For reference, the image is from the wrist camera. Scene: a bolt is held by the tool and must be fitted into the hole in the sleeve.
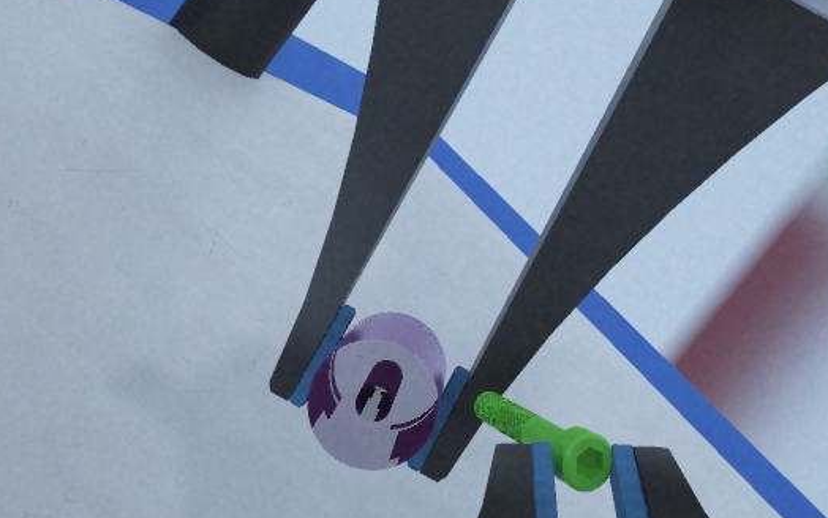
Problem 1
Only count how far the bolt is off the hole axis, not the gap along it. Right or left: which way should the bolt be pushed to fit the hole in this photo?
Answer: It should be pushed to the left.
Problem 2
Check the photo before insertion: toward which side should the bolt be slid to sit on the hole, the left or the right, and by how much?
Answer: The left, 15.2 mm
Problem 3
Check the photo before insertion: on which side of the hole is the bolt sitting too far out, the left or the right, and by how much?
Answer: The right, 15.2 mm
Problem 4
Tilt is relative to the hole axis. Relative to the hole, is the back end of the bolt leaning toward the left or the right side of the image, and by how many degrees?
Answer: Toward the right side, 23 degrees
